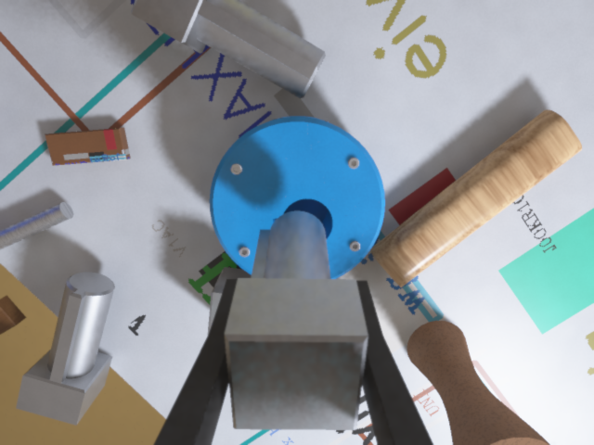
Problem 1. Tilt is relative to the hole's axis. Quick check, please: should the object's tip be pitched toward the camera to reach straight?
No
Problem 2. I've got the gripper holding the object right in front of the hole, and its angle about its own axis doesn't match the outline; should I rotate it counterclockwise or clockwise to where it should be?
Rotate it 3.9° counterclockwise.
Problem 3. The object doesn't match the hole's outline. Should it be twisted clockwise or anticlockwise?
anticlockwise
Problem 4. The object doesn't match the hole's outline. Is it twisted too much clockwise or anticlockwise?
clockwise
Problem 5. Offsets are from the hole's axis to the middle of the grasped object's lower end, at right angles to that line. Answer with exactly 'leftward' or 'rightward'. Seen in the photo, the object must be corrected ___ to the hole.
rightward
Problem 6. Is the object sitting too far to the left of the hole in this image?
Yes
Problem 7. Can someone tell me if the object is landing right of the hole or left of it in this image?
It's landing left of it.
